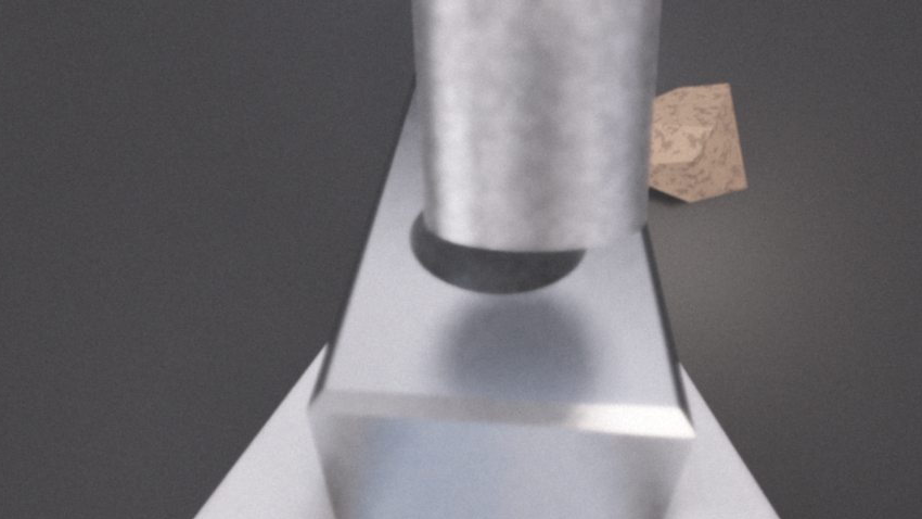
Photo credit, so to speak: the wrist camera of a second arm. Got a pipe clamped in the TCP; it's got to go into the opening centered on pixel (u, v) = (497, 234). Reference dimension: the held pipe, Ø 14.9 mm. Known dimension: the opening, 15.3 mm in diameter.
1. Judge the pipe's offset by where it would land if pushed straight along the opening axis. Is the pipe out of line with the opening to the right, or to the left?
right
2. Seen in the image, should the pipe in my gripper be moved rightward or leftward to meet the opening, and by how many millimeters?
Leftward, 2.6 mm
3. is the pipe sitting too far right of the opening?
yes
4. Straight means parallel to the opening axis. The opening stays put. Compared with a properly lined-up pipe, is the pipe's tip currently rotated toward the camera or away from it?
The tip is rotated 20° toward the camera.
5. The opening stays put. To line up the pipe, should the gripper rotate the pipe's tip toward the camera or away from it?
Rotate the tip 20° away from the camera.
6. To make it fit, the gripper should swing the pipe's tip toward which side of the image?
Left
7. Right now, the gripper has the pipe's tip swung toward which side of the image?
Right
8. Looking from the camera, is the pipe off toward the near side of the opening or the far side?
Near side
